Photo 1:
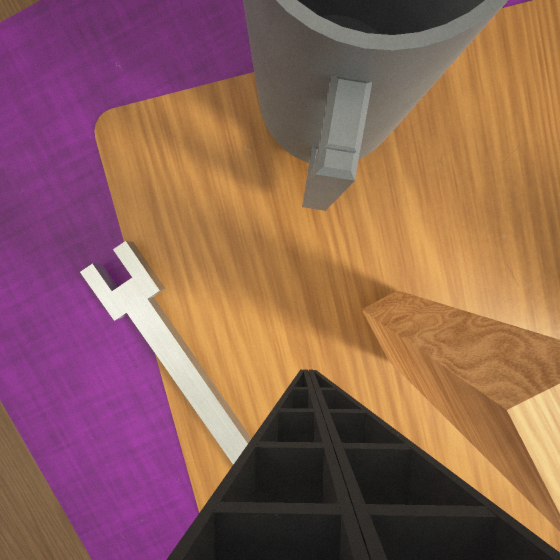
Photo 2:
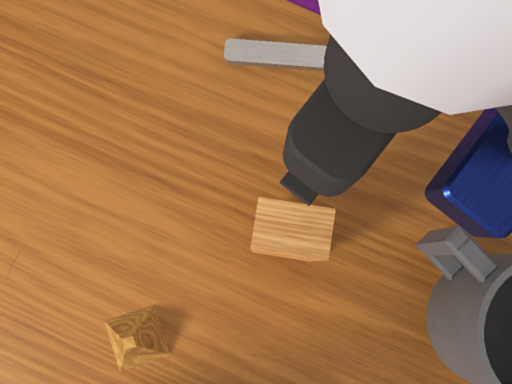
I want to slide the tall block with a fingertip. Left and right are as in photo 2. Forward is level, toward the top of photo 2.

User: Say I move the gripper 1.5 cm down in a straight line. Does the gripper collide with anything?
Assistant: No.
